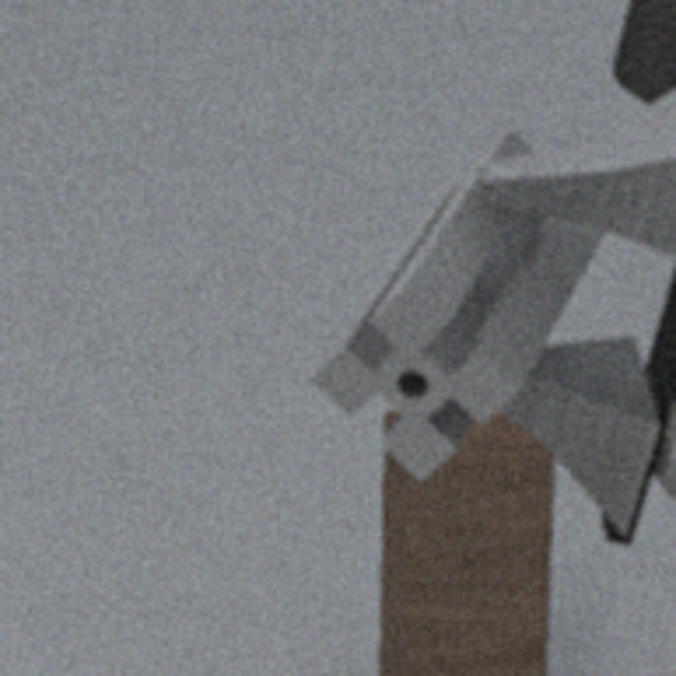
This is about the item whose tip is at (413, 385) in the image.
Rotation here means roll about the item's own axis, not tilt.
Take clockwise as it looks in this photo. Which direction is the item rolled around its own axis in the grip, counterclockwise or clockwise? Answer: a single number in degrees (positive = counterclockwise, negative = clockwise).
-27
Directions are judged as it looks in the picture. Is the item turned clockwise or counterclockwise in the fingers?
Clockwise
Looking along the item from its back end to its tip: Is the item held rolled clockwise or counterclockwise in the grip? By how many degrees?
Counterclockwise, 27 deg
